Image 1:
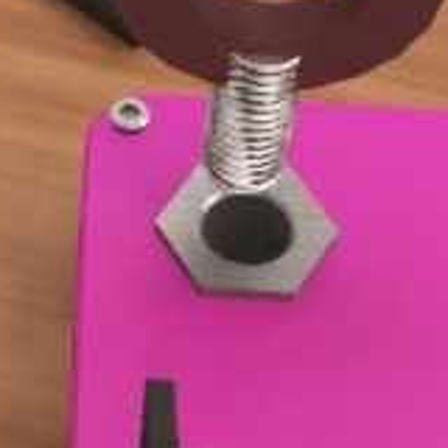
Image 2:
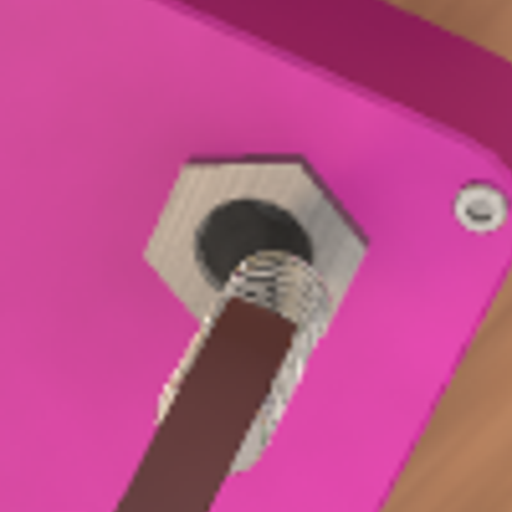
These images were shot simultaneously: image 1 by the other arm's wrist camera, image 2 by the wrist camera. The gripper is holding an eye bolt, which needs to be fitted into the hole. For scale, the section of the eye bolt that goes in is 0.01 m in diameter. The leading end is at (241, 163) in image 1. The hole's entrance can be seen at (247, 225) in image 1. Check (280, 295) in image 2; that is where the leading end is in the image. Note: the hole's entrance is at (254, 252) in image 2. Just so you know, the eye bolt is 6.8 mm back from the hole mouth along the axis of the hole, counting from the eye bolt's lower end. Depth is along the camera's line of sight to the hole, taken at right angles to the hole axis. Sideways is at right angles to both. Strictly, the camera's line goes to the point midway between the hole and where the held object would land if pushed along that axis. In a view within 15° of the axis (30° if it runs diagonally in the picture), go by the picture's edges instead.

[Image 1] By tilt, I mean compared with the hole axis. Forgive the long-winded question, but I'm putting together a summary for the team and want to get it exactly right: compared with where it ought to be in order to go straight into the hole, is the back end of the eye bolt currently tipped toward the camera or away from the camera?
Toward

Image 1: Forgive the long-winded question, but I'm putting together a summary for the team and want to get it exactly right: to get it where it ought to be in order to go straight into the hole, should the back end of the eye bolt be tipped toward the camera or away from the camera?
Away

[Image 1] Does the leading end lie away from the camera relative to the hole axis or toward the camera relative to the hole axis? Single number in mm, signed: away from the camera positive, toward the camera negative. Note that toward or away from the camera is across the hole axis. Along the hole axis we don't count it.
4

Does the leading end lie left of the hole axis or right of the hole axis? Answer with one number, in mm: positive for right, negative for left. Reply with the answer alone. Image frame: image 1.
-2

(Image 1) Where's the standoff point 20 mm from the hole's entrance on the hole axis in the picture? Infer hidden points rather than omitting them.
(268, 114)

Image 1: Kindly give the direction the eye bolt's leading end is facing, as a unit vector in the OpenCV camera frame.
[-0.06, 0.57, 0.82]

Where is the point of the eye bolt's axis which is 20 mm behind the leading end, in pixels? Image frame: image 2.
(218, 414)

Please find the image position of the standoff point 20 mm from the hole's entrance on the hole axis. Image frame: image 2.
(197, 365)

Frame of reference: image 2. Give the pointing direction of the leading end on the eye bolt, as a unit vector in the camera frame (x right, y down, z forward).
[0.10, -0.37, 0.92]

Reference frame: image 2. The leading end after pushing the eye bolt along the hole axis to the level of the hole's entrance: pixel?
(297, 259)

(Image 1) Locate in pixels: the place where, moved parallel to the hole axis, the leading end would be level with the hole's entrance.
(235, 199)
